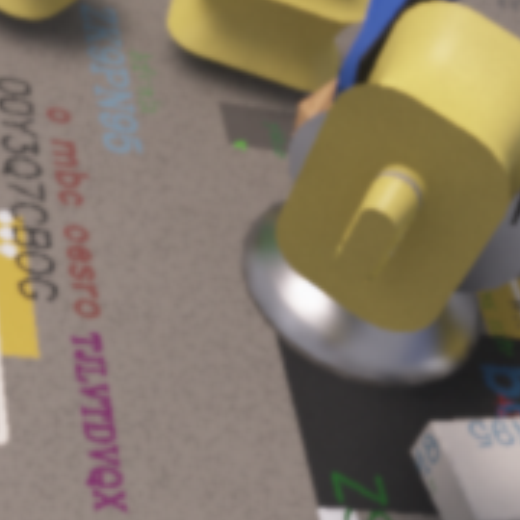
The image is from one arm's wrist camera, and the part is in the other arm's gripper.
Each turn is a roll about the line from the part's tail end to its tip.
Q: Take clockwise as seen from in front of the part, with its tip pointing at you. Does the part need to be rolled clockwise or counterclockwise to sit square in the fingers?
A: Counterclockwise
